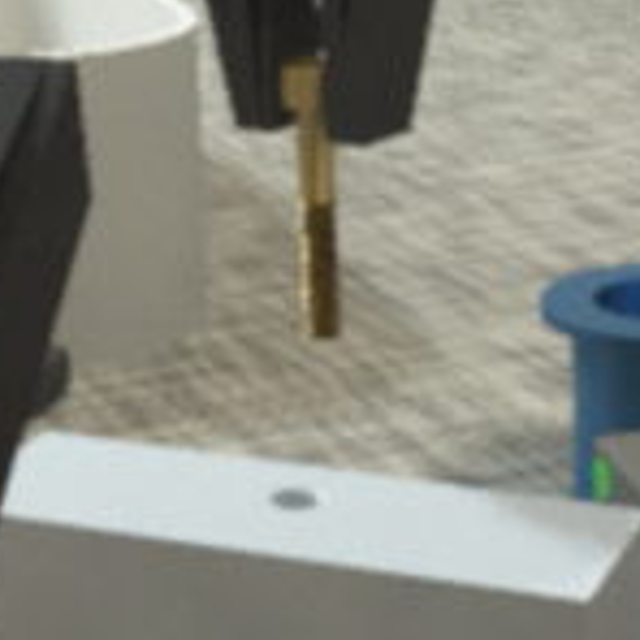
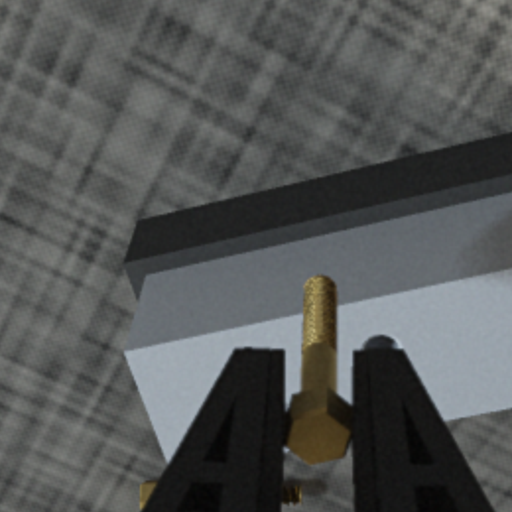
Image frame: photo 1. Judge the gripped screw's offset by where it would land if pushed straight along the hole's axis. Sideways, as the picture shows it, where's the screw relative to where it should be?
Too far right
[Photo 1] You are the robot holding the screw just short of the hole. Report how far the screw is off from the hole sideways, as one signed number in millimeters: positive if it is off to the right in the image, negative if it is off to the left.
+3.2 mm
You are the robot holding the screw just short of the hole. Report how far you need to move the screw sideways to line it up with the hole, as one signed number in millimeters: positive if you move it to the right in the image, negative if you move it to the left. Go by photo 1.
-3.2 mm
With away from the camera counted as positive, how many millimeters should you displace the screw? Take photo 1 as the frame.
-17.1 mm
